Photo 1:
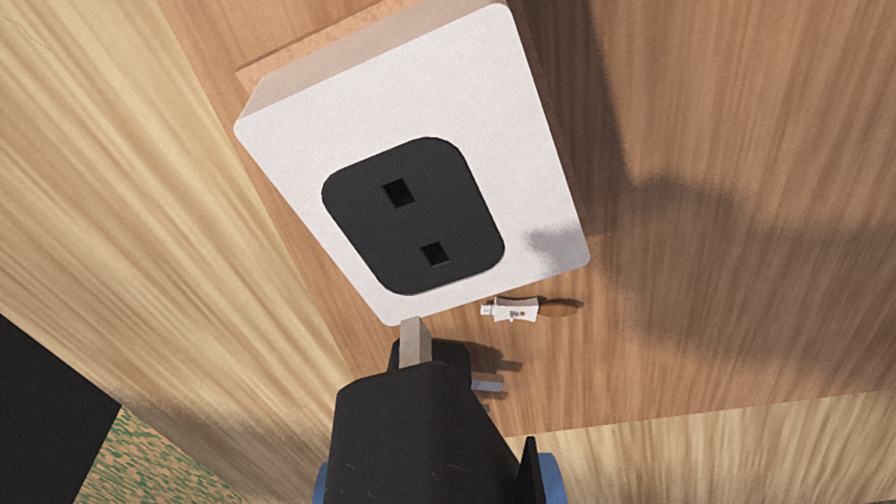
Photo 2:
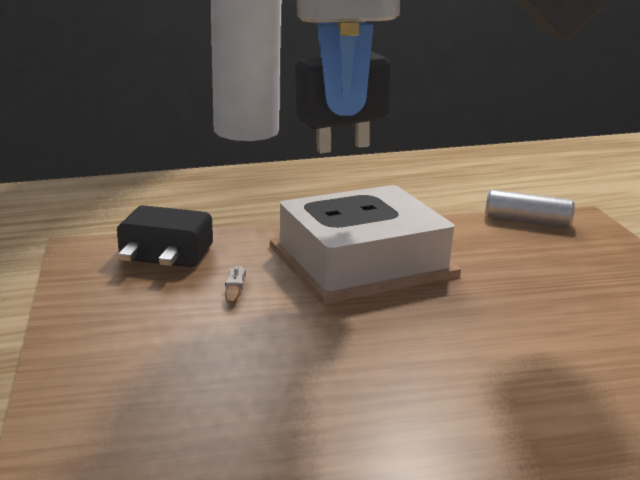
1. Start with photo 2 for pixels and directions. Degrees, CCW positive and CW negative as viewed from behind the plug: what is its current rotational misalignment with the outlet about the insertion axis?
-3°

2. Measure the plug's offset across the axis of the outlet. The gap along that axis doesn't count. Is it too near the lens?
Yes

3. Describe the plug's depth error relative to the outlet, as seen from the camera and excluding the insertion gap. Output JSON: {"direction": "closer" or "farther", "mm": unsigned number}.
{"direction": "closer", "mm": 4}

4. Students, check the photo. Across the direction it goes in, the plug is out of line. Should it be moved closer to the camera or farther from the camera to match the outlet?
Farther

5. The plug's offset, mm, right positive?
-6 mm

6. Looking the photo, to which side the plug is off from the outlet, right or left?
Left

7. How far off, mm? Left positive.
6 mm

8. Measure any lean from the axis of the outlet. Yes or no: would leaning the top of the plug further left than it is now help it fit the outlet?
no

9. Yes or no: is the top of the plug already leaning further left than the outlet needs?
yes

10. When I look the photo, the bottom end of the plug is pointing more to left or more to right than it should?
right

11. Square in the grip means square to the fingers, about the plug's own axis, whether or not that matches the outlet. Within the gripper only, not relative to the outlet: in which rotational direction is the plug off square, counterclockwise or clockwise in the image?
Counterclockwise
